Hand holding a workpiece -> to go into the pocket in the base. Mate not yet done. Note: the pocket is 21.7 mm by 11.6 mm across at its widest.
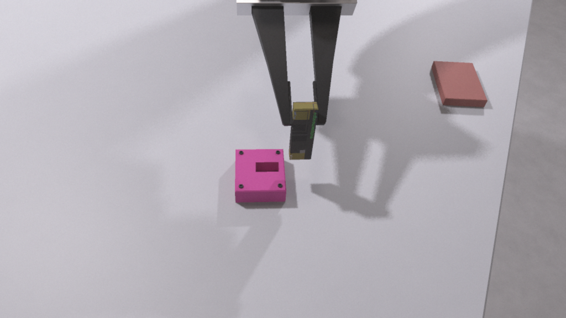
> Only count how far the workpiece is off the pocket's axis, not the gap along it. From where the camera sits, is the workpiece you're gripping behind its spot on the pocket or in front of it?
Behind

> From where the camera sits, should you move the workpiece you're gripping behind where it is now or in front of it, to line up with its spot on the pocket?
In front

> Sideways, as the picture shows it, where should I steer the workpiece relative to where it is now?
Further left
